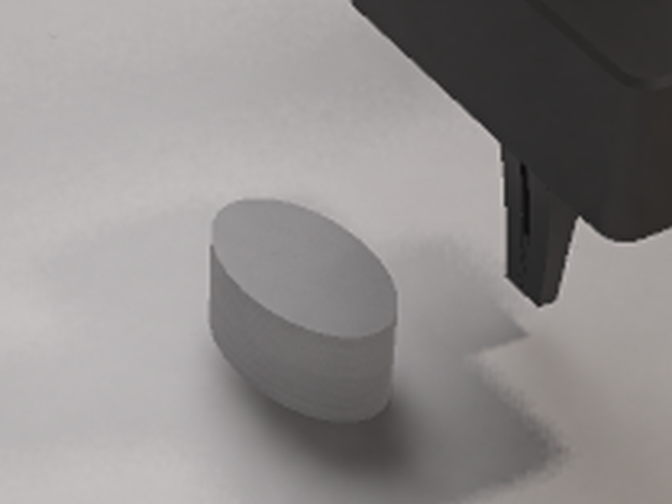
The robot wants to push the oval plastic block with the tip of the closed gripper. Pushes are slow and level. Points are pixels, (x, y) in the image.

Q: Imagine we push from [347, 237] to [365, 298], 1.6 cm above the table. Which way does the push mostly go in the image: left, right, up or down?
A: down

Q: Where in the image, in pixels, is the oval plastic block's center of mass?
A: [301, 308]

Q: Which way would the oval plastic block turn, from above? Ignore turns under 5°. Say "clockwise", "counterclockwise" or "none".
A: clockwise
